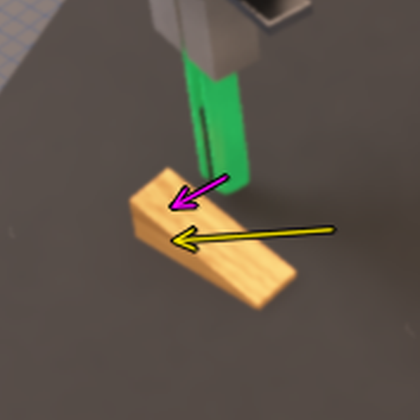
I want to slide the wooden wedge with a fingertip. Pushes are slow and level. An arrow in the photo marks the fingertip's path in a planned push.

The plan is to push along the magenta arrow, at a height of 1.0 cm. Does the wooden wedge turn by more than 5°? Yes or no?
Yes
